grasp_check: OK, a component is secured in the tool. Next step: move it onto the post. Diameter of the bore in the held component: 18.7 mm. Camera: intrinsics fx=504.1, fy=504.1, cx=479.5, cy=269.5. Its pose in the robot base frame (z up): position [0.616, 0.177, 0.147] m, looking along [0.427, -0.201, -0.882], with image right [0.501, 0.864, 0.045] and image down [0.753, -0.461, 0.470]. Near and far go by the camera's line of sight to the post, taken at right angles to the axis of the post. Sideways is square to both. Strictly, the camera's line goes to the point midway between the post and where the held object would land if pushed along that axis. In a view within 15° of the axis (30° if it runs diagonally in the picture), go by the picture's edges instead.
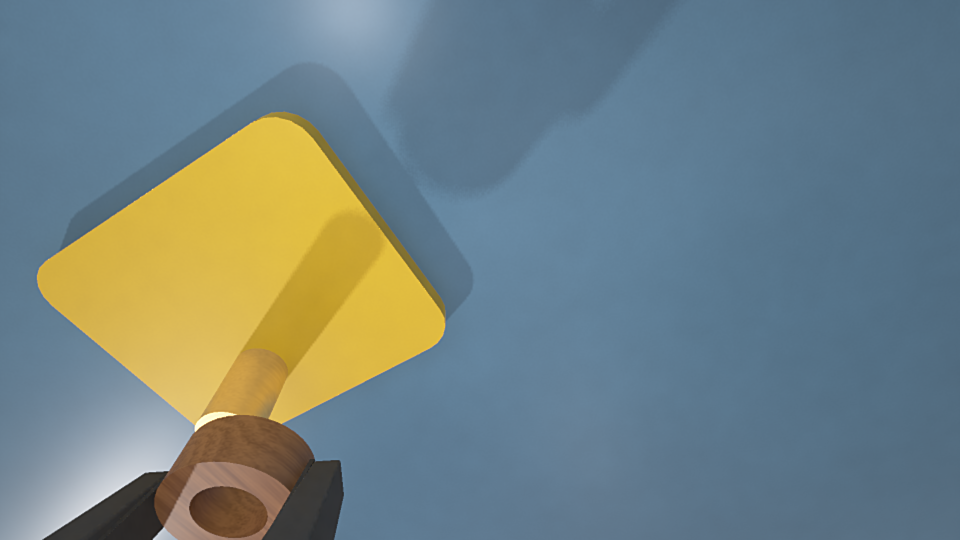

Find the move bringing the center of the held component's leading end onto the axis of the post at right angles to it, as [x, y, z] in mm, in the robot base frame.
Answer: [-6.1, -8.3, 0.0]

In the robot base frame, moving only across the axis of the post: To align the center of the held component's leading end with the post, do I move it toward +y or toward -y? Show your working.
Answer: Move to the right ≈ -9.4 mm, along [0.86, 0.50, 0.00]
Move further from the camera ≈ 4.0 mm, along [0.50, -0.86, 0.00]
y: -9.4 × 0.5 + 4.0 × -0.86 = -8.1 mm
Answer: -y

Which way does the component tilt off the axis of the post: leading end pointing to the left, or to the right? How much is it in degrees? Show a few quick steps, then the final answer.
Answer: Leading end at [252, 462]
10 mm back along its center line: [238, 493]
If it were straight, that would be at [238, 493]
The difference has a component of 0.8 px to the left
At about 4.04 px/mm, that's 0.8 / 4.04 = 0.2 mm
Its back end leans asin(0.2 / 10) = 1° that way, so its leading end points to the right
Answer: Right, 1 deg

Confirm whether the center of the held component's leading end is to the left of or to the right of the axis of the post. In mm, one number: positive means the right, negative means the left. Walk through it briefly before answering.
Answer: Leading end at [252, 462], post at [226, 435]
Gap along the axis ≈ 9.4 mm
Pushed straight on, it lands at [263, 436]
Its miss has a component of 34.0 px to the right
Scale that way ≈ 3.6 px/mm
Offset = 34.0 / 3.6 = 9.4 mm
Answer: +9.4

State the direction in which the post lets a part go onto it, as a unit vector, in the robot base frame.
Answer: [0.00, 0.00, -1.00]
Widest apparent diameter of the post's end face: 65 px
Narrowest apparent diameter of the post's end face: 43 px
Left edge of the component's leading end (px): [188, 441]
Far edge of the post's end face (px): [218, 454]
